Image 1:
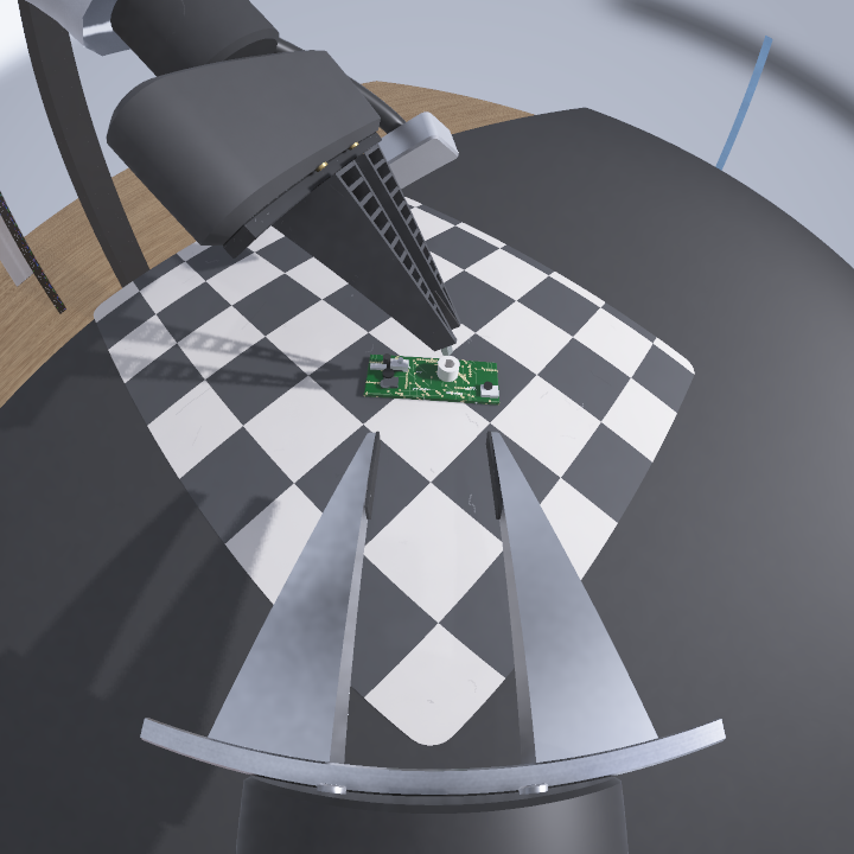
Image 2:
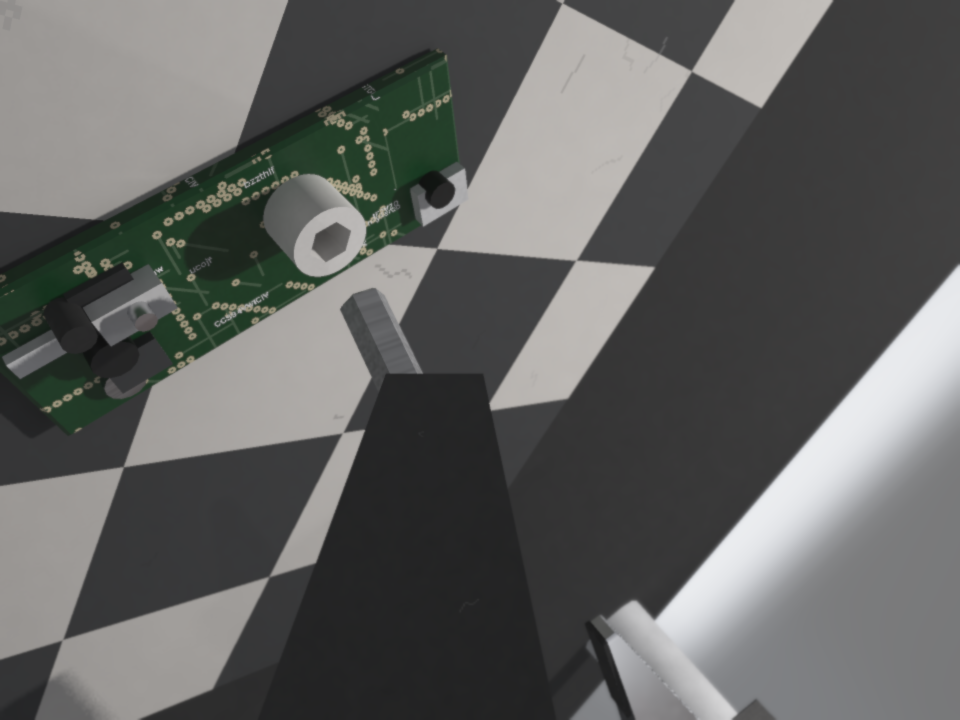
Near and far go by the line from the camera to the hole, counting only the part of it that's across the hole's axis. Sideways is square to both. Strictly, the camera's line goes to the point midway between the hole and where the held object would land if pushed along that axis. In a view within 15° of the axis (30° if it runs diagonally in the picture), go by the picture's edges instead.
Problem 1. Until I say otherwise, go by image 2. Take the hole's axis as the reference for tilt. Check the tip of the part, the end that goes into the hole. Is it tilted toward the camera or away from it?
Toward the camera
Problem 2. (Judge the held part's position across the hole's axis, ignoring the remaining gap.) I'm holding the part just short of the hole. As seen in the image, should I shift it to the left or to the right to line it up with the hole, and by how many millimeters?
To the right, 2.4 mm
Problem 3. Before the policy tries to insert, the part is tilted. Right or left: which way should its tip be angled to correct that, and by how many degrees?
Left, 15.4 degrees
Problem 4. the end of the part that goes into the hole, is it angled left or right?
right
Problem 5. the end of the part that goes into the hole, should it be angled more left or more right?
left
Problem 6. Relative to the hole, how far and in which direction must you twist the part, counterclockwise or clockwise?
Twist it 9.6° counterclockwise.
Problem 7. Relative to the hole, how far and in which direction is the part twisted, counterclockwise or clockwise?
It's twisted 9.6° clockwise.
